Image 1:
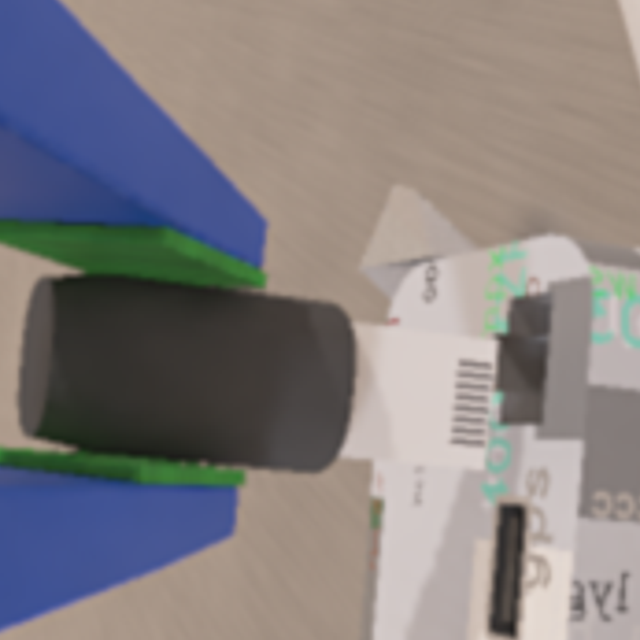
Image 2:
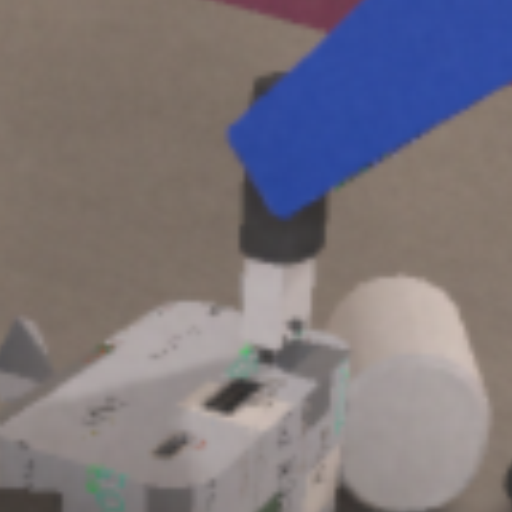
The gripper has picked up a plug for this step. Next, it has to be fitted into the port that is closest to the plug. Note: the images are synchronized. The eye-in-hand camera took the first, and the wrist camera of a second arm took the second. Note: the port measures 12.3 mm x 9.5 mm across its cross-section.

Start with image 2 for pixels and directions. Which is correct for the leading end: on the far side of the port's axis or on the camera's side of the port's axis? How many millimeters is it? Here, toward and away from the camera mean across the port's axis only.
4 mm to the camera's side

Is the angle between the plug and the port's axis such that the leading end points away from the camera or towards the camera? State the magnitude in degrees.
0 degrees

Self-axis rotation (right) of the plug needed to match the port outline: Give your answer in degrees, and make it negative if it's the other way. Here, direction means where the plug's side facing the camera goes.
2
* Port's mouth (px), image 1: (525, 360)
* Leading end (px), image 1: (473, 405)
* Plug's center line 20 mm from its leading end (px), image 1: (274, 383)
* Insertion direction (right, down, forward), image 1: [0.94, 0.08, 0.34]
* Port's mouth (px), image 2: (286, 352)
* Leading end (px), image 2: (275, 335)
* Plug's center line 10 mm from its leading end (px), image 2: (279, 278)
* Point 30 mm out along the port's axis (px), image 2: (300, 181)
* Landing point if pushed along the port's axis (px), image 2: (273, 362)
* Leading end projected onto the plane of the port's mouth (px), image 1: (519, 410)
